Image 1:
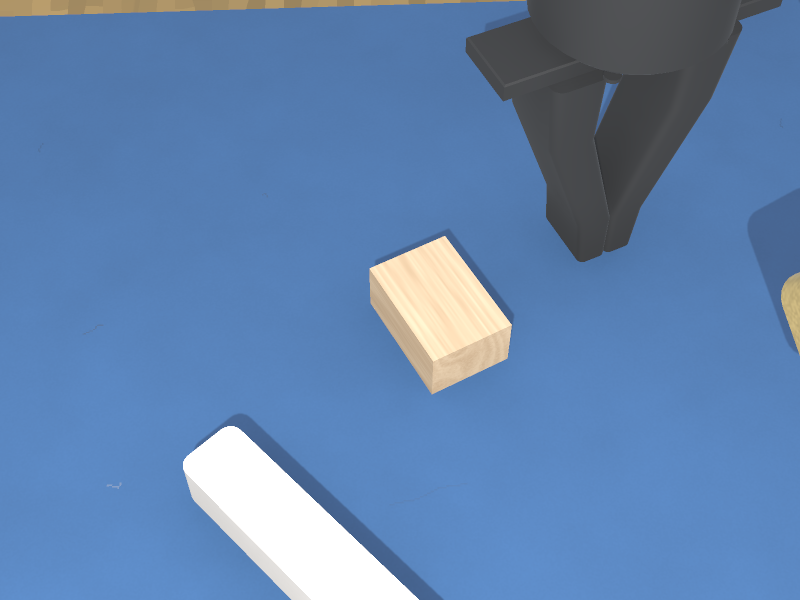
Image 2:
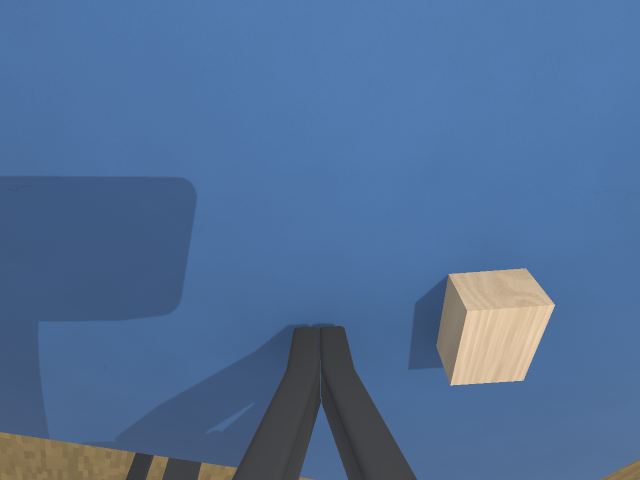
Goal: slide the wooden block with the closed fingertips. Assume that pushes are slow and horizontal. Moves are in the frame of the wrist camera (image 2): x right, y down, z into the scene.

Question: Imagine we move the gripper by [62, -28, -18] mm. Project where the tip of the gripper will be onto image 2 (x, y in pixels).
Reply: [495, 281]

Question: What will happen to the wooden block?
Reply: It slides, and turns clockwise by about 45° (seen from above).

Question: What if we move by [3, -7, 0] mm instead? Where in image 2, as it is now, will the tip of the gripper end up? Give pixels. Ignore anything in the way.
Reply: [327, 330]

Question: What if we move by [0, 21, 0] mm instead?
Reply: [319, 400]

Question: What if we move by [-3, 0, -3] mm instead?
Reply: [311, 349]

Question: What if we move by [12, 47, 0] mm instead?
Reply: [350, 464]

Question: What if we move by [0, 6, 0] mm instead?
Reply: [319, 360]
